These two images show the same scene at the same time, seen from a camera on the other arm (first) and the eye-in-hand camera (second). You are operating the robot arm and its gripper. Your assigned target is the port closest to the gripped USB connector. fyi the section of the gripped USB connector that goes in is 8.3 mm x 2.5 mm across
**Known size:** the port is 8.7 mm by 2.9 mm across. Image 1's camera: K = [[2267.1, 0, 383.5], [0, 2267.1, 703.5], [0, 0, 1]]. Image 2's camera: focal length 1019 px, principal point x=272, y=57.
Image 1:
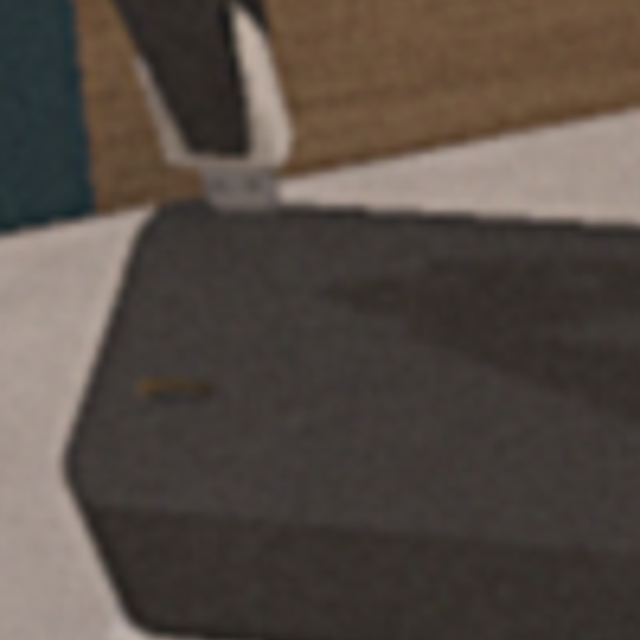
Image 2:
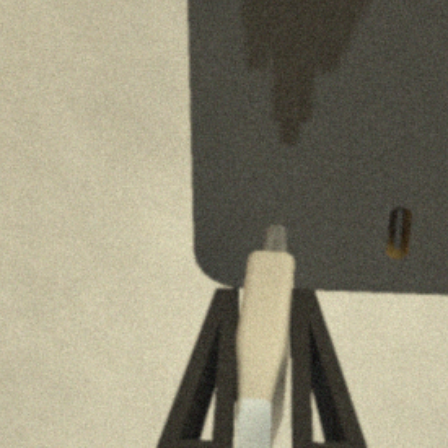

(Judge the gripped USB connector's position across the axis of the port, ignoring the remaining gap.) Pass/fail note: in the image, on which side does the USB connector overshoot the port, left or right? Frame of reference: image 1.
Right
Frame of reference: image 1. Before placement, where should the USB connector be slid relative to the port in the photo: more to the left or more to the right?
It should be slid more to the left.
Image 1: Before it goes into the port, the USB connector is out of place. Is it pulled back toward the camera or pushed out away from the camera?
Pushed out
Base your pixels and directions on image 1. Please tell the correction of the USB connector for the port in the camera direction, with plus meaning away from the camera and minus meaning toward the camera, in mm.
-11.6 mm
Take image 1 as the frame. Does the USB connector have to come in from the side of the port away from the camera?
Yes
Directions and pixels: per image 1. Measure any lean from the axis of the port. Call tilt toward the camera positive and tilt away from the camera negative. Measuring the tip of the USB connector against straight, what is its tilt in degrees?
+4°
